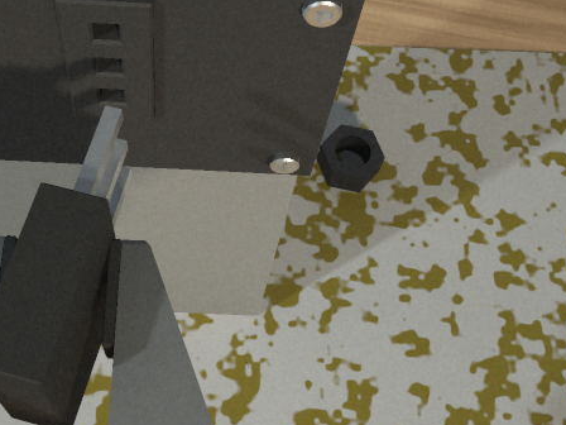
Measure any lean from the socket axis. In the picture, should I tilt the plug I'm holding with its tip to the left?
Yes
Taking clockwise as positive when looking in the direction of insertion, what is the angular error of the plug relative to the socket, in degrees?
-2°
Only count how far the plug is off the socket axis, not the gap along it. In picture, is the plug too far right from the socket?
Yes
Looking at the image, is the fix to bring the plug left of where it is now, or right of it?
The fix is to bring it left.
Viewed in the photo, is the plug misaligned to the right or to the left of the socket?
Right
